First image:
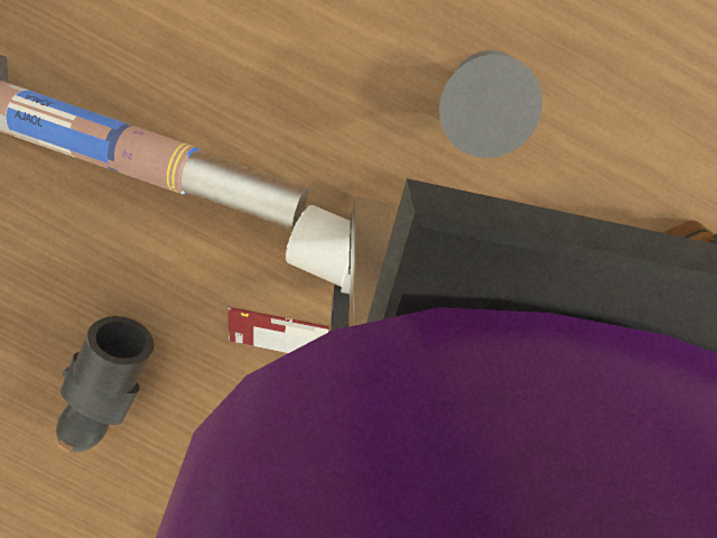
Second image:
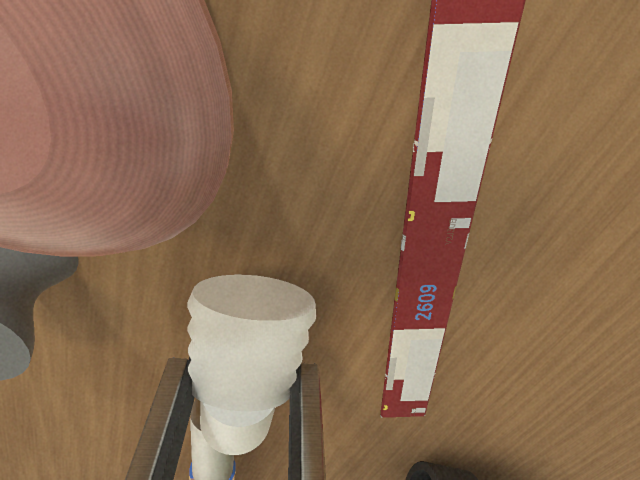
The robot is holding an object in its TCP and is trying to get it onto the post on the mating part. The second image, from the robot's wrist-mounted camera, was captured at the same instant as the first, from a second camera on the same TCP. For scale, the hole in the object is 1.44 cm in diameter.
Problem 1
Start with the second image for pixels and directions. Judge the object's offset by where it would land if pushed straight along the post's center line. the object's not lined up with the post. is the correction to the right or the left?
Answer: to the left
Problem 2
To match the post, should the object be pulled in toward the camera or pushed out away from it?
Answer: Pushed out
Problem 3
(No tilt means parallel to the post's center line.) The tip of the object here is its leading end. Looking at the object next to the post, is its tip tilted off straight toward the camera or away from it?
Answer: Its tip is tilted off away from the camera.
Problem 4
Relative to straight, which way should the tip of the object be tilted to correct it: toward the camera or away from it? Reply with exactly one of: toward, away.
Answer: toward
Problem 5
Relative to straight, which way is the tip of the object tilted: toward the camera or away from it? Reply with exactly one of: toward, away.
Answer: away
